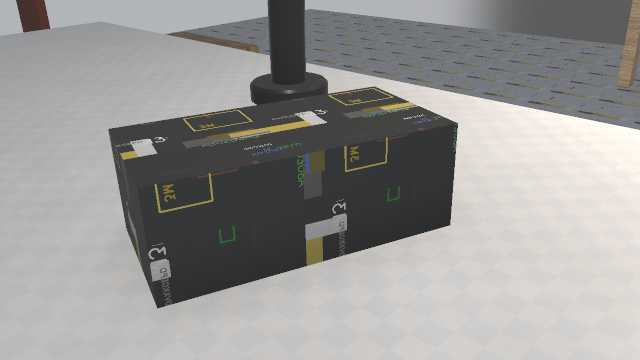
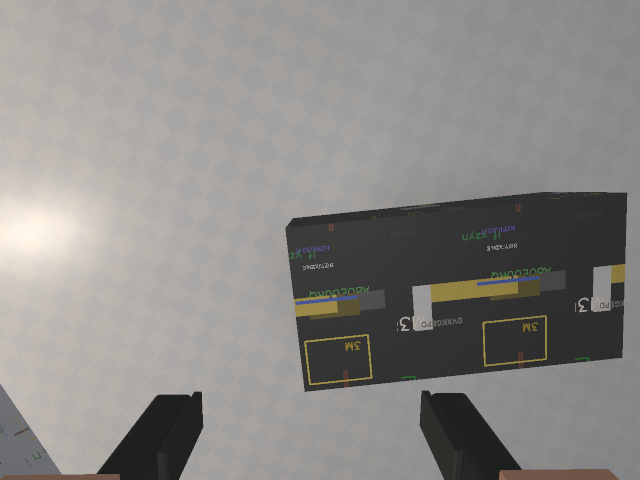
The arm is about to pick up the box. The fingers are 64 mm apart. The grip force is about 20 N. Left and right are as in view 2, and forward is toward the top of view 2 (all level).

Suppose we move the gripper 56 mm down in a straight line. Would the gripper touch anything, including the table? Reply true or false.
false
